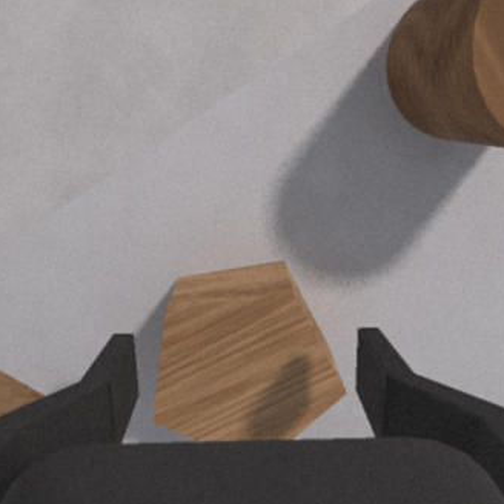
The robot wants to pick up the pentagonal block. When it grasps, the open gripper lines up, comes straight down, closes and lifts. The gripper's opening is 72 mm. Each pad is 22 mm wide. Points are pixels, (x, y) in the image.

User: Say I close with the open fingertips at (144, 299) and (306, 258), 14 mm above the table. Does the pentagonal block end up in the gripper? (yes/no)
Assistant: yes
